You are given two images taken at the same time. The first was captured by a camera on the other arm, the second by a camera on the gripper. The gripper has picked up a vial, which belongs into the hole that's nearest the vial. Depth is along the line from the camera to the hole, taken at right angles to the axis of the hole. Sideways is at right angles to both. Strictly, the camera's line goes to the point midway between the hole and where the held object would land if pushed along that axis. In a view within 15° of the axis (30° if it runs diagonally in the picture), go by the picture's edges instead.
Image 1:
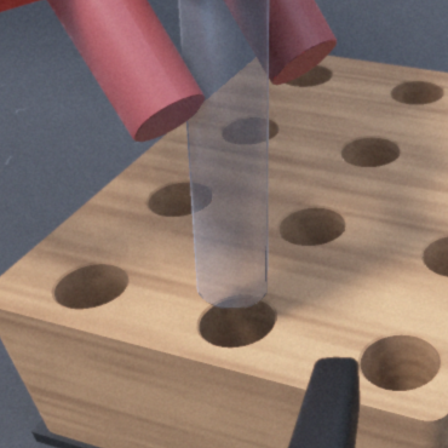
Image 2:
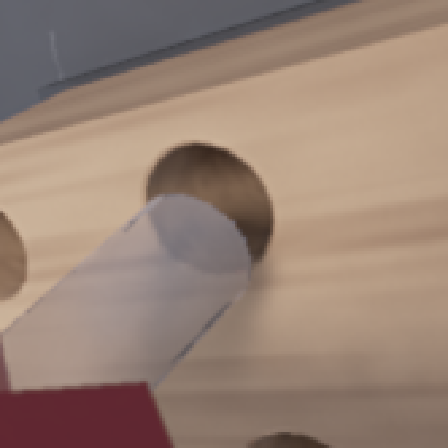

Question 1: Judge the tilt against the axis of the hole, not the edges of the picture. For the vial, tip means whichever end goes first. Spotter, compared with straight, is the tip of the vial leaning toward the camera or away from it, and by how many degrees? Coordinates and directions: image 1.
Toward the camera, 2.4°

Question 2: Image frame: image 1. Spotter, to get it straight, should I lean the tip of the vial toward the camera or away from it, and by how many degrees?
Away from the camera, 2.4°

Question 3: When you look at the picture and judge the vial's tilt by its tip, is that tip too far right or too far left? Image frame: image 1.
The tip is too far left.

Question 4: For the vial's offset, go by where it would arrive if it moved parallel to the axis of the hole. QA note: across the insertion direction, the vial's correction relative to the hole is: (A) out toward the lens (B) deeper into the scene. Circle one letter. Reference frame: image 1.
A

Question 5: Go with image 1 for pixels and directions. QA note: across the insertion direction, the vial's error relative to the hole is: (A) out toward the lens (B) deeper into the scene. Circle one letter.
B
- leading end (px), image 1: (232, 291)
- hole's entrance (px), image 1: (237, 320)
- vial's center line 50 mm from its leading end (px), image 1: (226, 70)
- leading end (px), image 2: (196, 247)
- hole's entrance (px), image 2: (205, 210)
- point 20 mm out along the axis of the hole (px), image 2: (121, 273)
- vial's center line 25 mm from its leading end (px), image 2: (76, 363)
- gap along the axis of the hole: 0.006 m
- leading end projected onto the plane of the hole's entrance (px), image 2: (220, 227)
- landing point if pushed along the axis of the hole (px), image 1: (237, 312)

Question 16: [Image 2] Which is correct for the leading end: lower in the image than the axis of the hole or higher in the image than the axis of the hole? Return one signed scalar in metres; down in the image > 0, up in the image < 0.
0.003
